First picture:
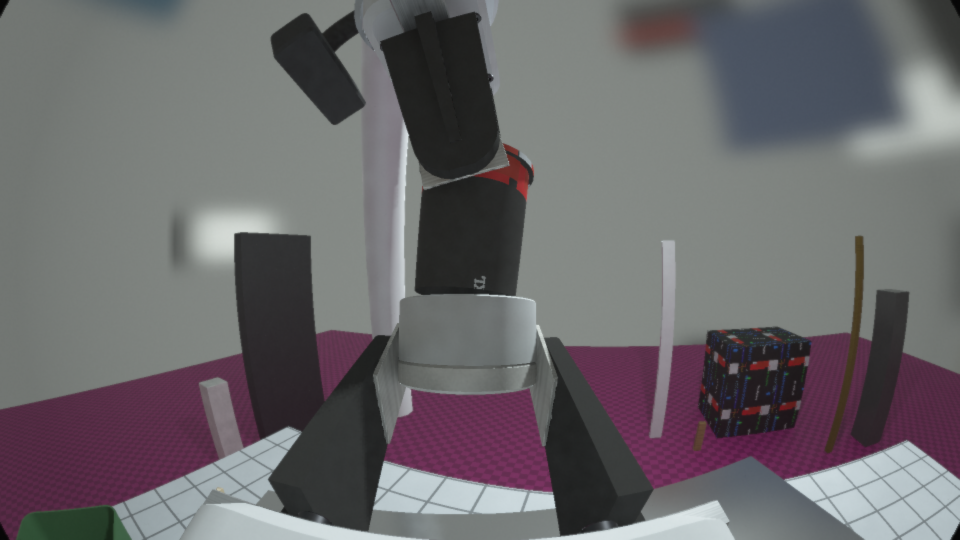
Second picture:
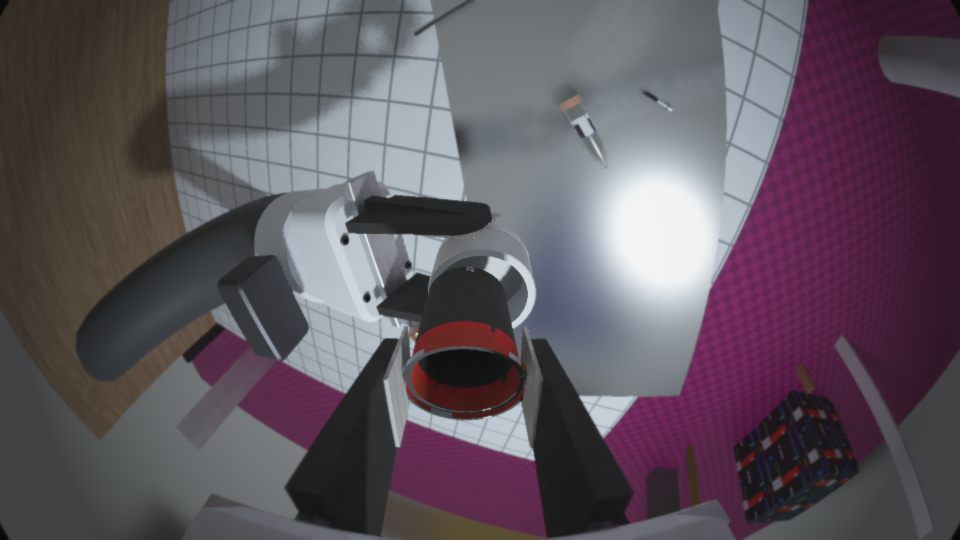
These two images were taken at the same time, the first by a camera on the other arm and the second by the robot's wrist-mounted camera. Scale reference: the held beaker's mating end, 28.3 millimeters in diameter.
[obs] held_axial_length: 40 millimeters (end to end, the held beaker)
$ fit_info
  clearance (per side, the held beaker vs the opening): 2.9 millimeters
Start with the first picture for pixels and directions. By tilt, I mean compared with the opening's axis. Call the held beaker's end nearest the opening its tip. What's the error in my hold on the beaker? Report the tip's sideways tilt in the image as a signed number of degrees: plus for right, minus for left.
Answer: -4°

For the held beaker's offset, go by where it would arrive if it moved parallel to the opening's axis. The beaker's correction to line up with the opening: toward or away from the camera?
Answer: Away

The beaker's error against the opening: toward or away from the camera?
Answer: Toward

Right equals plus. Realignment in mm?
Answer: 0.9 mm

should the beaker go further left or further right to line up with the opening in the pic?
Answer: further right

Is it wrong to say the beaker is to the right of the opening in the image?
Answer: Yes

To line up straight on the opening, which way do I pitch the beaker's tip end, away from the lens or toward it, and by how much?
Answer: Away from the lens, 2°
